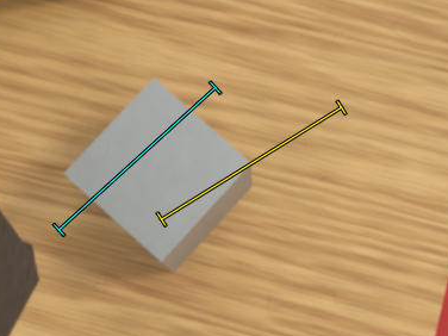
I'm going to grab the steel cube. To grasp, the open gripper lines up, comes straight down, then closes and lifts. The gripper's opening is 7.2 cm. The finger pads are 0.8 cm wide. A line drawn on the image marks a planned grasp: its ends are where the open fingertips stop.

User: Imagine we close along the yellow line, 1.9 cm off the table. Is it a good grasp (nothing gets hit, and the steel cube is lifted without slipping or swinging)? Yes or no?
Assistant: No
